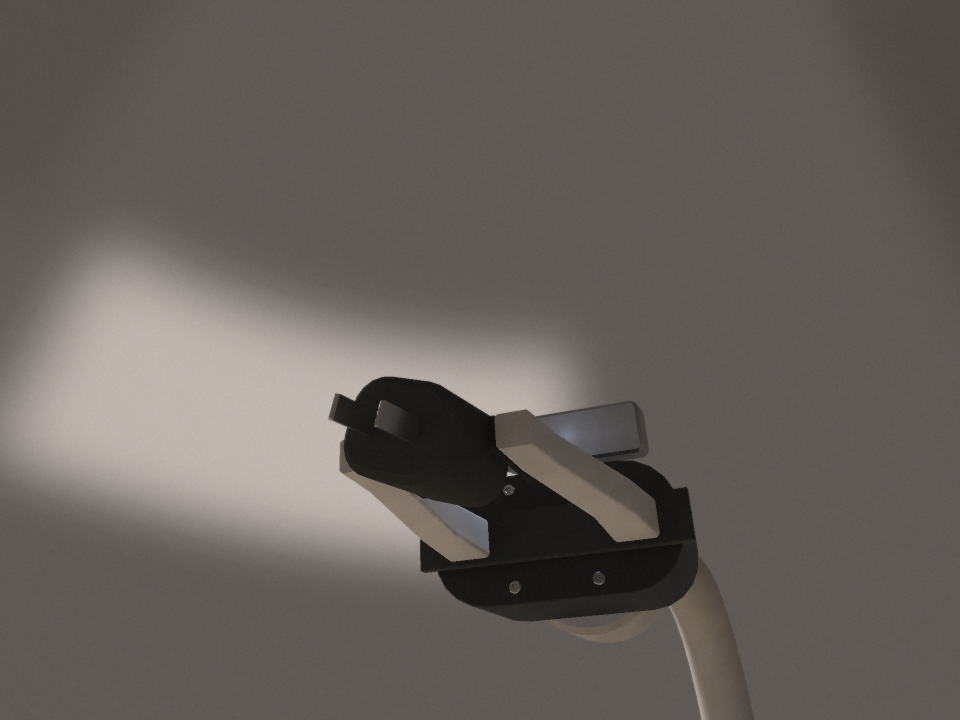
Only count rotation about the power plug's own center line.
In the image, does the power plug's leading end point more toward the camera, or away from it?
toward

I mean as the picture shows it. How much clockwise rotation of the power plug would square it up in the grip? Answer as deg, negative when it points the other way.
-18.2

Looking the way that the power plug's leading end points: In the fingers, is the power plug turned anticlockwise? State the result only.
yes
